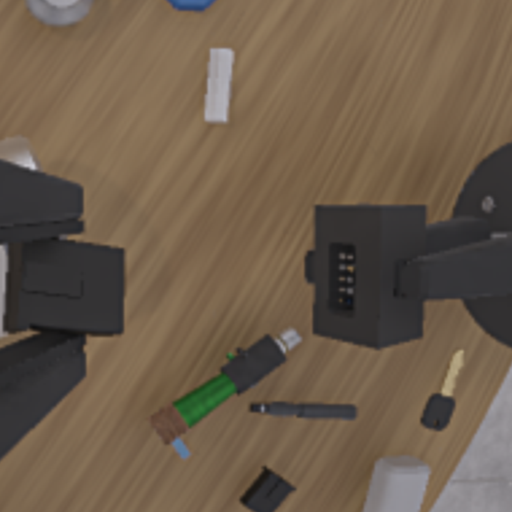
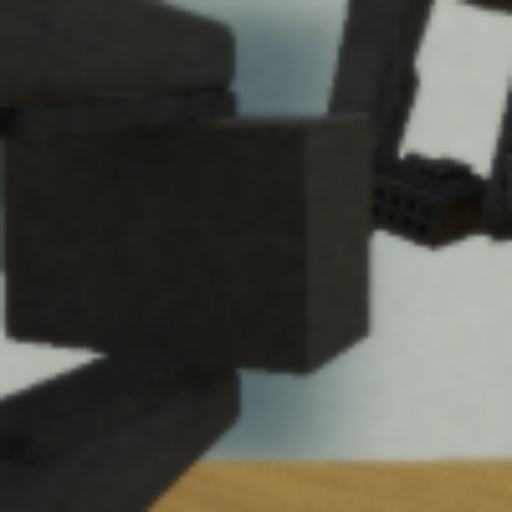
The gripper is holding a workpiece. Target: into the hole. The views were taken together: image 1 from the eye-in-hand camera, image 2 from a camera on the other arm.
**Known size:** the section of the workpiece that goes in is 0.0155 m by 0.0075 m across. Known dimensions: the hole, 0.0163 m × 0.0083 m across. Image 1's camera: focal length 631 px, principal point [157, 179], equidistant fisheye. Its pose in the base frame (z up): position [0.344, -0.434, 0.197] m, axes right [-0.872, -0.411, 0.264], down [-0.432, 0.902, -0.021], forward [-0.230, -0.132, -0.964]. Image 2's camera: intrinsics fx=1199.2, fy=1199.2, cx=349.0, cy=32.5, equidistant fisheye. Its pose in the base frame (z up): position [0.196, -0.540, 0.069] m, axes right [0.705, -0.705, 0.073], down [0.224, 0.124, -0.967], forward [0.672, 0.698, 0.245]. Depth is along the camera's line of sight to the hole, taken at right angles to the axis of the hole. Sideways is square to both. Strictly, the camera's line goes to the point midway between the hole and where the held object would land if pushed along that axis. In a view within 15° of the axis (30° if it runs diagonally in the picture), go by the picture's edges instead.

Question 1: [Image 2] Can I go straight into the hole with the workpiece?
Not yet. Swing the workpiece's back end 3° toward the top of the picture and 10° away from the viewer, pivoting on its leading end. Turn it 16° clockwise, as seen from its back end. Shift the workpiece 5 mm toward the top of the picture. Then guide it straight in.
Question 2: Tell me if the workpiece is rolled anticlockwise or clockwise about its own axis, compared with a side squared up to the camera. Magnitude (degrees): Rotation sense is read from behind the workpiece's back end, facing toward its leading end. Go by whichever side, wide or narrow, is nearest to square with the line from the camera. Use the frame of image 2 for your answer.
anticlockwise, 32°
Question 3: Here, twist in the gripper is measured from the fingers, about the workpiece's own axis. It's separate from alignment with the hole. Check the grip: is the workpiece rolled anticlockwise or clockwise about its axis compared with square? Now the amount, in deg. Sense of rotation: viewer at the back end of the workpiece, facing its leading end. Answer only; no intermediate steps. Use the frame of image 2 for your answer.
anticlockwise, 16°
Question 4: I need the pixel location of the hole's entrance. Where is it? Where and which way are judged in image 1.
[341, 279]
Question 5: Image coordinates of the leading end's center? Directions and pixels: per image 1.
[115, 293]
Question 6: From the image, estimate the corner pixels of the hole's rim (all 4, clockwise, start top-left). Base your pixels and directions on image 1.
[328, 242], [355, 244], [354, 318], [327, 313]
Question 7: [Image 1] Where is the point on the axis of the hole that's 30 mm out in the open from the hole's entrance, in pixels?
[232, 293]
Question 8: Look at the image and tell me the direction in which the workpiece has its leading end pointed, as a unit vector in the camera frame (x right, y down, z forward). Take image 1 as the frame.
[0.86, 0.19, 0.48]
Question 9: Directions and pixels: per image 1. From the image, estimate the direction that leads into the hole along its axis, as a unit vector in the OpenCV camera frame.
[0.87, 0.01, 0.49]
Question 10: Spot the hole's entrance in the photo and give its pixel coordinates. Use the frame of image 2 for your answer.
[212, 230]
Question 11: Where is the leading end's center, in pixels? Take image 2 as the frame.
[393, 208]
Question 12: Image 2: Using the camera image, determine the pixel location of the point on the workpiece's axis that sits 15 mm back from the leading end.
[441, 196]
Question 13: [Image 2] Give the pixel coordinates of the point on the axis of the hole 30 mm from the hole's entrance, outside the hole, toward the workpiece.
[323, 196]
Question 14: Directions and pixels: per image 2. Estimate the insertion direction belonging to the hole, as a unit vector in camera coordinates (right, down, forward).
[-0.34, -0.01, -0.94]
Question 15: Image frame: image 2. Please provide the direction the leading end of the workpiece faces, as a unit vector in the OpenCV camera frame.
[-0.50, 0.00, -0.86]
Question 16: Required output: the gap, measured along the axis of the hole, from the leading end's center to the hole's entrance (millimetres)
53 mm
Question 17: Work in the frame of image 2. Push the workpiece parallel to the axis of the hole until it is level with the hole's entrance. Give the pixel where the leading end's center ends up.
[227, 274]
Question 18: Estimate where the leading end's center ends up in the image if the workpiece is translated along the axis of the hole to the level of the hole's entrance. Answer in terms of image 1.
[328, 271]
